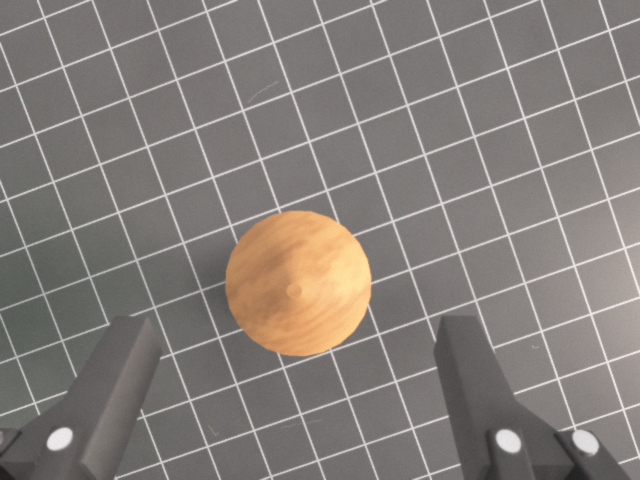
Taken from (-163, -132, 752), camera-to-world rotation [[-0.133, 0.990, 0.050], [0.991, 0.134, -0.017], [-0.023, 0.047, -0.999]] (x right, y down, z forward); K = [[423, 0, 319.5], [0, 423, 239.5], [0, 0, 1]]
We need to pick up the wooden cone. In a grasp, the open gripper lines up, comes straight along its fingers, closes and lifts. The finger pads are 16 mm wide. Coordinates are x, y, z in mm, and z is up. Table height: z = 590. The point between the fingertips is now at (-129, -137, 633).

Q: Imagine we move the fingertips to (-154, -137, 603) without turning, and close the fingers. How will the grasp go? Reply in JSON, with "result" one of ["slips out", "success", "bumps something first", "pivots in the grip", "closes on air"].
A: {"result": "slips out"}

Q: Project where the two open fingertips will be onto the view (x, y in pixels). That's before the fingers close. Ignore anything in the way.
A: (197, 244) and (425, 243)

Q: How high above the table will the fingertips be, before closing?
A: 13 mm
